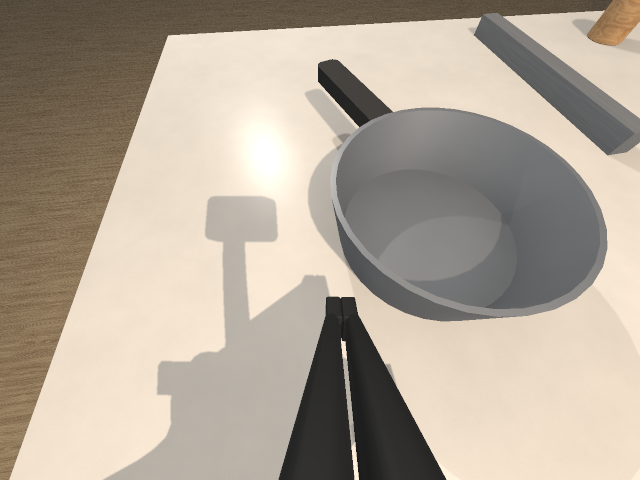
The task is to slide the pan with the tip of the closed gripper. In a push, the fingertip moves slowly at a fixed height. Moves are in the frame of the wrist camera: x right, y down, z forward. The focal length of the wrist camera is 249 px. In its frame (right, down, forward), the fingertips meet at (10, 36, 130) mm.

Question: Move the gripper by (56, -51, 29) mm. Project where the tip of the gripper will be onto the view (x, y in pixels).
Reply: (423, 216)

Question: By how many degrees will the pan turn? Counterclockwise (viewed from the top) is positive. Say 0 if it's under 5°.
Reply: 0
